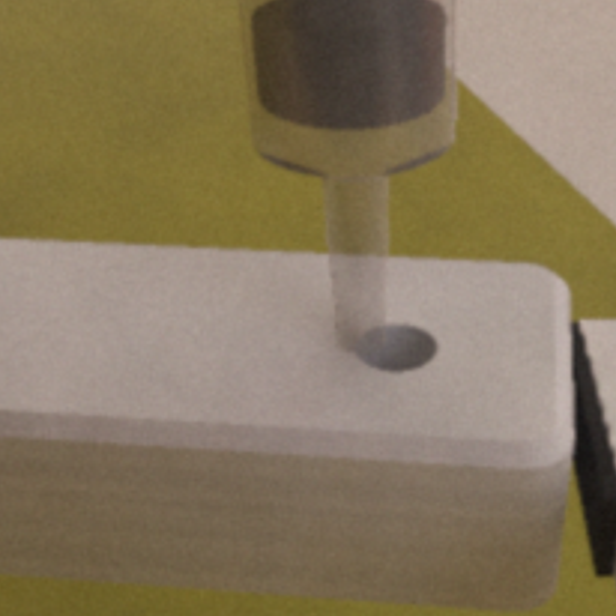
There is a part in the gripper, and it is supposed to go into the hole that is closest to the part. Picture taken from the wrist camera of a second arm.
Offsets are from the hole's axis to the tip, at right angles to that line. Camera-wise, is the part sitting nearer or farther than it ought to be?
farther

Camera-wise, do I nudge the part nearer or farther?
nearer

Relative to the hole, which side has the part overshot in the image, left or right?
Left
